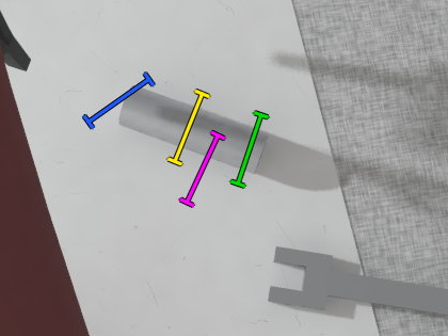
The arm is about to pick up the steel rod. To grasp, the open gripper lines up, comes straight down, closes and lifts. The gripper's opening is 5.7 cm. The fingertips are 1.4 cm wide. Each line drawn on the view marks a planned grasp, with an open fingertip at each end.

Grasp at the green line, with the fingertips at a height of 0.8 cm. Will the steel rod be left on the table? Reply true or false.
true
